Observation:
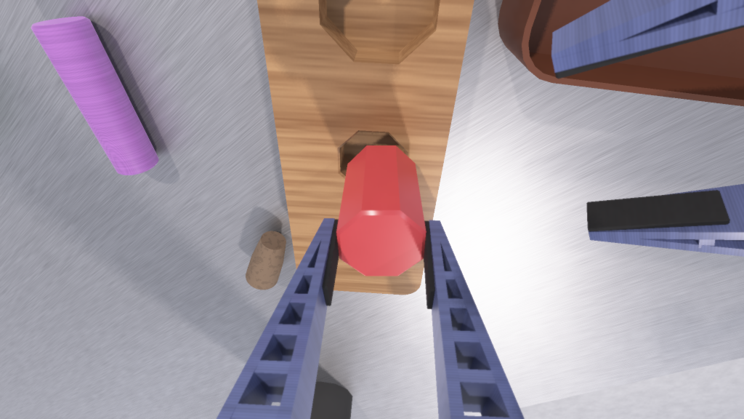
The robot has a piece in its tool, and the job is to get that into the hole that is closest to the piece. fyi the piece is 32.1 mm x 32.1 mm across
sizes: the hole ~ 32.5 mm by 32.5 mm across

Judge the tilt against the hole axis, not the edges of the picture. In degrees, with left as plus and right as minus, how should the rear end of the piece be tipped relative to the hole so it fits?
+2°

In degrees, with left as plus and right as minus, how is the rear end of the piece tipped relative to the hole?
-2°

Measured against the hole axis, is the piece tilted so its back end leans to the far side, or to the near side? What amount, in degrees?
2° to the near side

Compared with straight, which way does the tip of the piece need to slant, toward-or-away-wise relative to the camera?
Toward the camera

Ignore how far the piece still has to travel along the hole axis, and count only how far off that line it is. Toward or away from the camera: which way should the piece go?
Toward the camera

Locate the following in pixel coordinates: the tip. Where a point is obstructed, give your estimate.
(381, 174)

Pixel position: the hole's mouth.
(372, 163)

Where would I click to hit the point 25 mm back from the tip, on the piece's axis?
(381, 204)

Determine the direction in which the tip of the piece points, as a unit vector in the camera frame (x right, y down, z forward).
[0.02, -0.59, 0.81]

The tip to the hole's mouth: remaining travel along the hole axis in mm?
6.8 mm

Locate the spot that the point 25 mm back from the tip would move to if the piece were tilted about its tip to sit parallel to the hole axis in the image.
(379, 205)

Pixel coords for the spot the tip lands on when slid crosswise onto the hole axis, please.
(371, 170)

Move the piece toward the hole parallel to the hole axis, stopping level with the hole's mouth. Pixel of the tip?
(381, 167)
